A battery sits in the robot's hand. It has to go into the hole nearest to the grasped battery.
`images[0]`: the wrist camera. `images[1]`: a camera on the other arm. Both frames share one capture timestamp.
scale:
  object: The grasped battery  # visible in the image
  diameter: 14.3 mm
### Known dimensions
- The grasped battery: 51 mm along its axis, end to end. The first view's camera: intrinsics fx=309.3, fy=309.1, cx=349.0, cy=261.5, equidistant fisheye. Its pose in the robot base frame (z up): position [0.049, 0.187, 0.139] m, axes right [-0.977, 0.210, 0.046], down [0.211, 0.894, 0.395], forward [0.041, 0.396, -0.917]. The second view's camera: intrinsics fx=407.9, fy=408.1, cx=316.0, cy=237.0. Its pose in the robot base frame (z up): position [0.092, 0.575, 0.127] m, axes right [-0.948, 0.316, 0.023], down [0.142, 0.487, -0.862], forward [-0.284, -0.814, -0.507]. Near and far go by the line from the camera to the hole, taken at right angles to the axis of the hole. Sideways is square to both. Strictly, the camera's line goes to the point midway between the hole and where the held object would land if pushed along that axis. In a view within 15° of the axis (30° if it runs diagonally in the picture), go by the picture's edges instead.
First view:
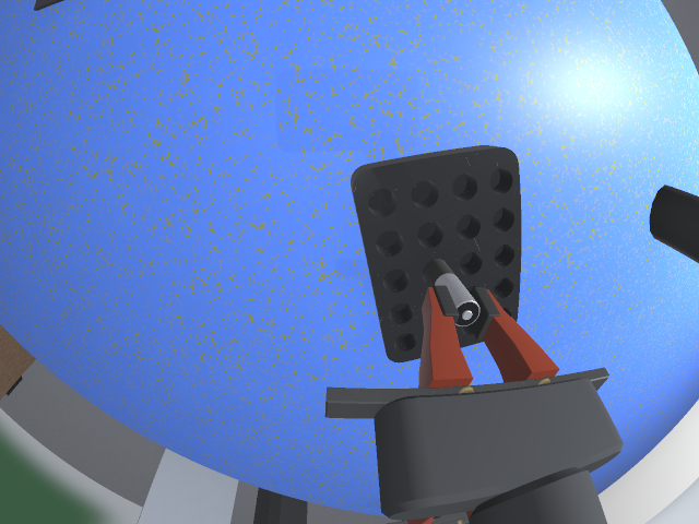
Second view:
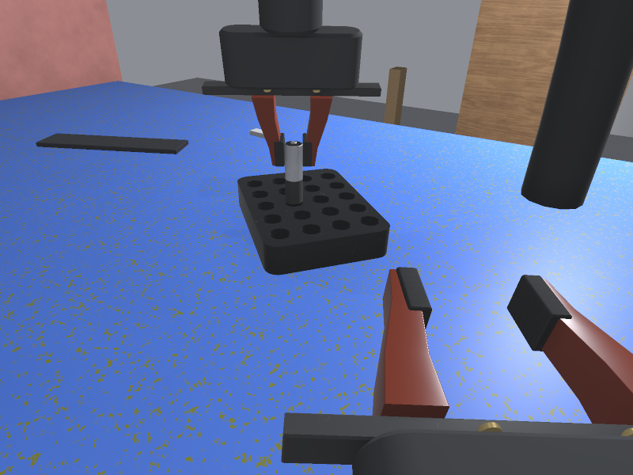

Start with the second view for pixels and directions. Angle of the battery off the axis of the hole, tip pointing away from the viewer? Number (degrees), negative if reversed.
0.0
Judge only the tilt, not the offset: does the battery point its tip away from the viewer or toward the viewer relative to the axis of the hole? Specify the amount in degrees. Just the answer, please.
0.0°
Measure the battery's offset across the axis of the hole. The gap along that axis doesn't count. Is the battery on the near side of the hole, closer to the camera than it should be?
No
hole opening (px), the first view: (434, 272)
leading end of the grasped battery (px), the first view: (435, 269)
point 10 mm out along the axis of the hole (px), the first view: (439, 279)
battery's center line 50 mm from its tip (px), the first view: (466, 314)
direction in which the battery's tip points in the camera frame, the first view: [-0.05, -0.40, 0.92]
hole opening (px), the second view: (293, 202)
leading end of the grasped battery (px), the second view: (294, 201)
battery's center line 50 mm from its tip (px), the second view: (293, 143)
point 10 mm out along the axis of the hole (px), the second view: (293, 191)
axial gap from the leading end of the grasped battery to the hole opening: 0.1 mm
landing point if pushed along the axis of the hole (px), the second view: (294, 201)
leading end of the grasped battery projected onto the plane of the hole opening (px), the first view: (435, 269)
